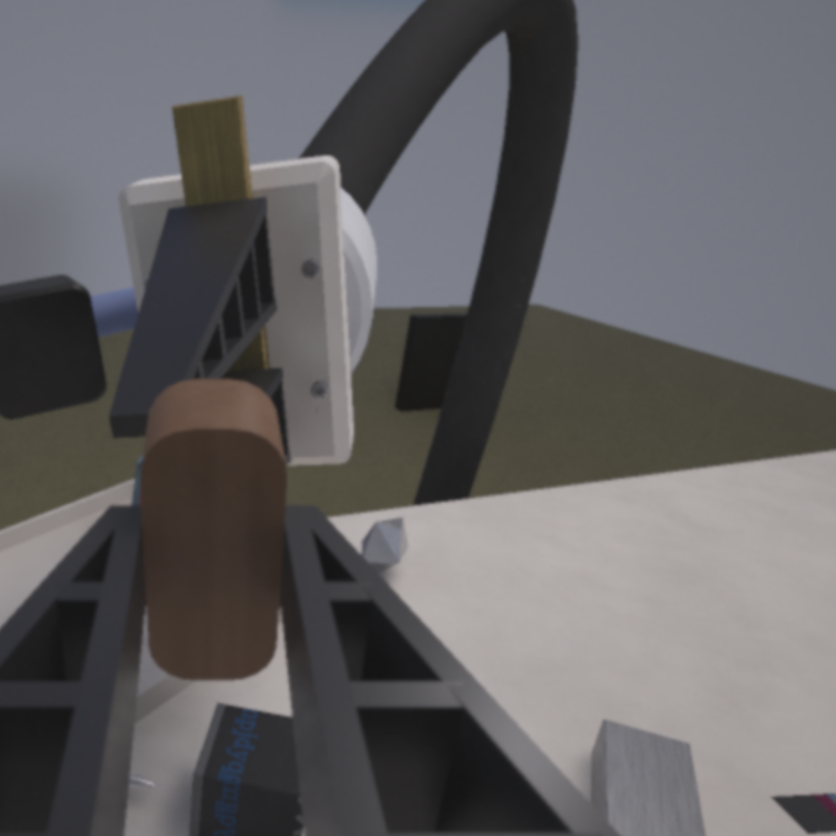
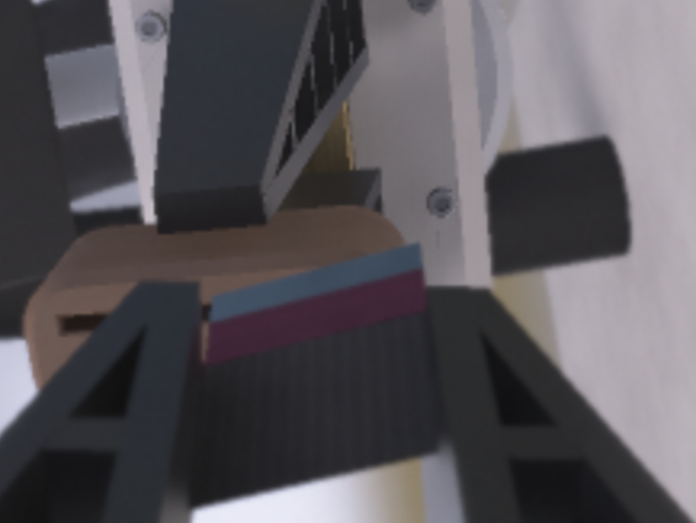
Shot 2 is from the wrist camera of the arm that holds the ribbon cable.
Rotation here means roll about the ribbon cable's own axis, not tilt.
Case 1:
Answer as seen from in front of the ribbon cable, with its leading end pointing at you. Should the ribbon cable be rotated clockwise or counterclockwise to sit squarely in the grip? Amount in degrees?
17.9° counterclockwise
